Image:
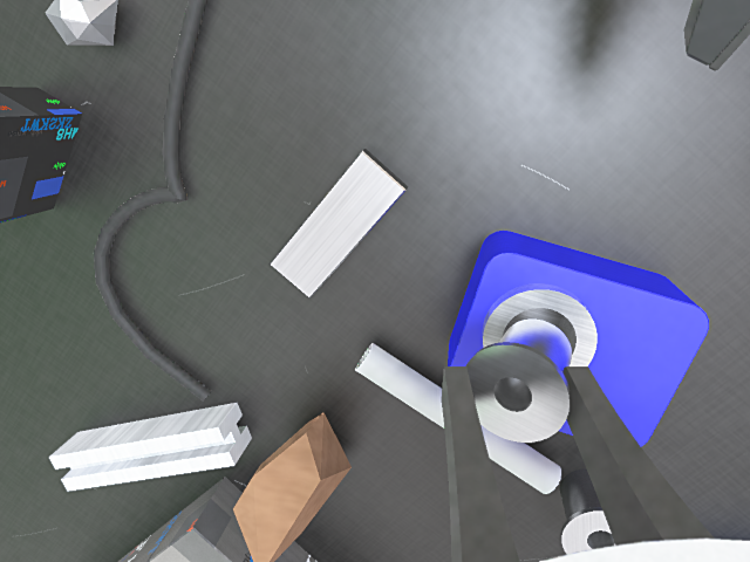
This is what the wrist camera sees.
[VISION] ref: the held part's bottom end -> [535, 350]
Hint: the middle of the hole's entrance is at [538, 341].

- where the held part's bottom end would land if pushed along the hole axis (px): [533, 341]
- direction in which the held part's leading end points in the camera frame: [0.47, -0.30, 0.83]
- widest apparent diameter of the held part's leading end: 72 px
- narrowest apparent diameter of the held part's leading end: 60 px
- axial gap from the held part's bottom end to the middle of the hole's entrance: 7 mm
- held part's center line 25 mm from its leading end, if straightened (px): [547, 393]

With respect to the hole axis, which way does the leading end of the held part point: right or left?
right
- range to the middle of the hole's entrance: 17.5 cm
